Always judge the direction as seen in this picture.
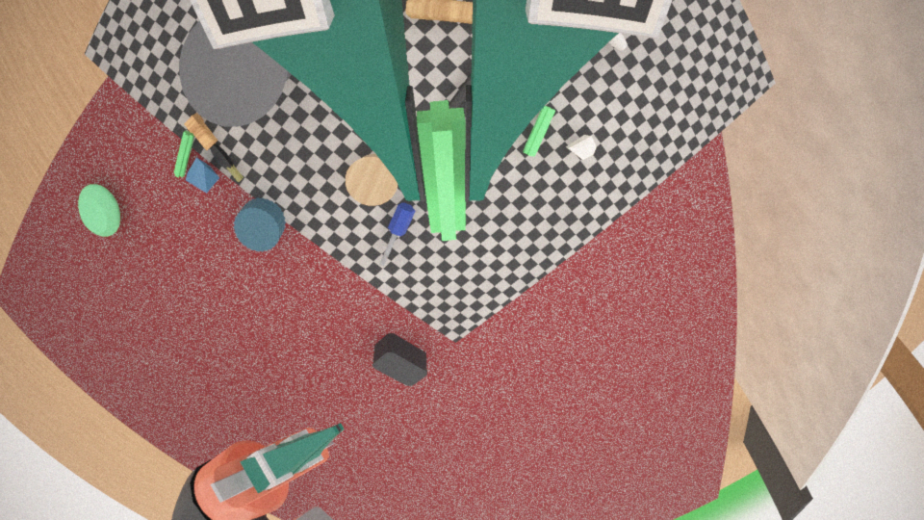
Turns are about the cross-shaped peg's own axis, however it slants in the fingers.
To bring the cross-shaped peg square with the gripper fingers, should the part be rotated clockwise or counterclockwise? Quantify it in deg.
6.0 degrees clockwise

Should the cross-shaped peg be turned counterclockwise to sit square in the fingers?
No
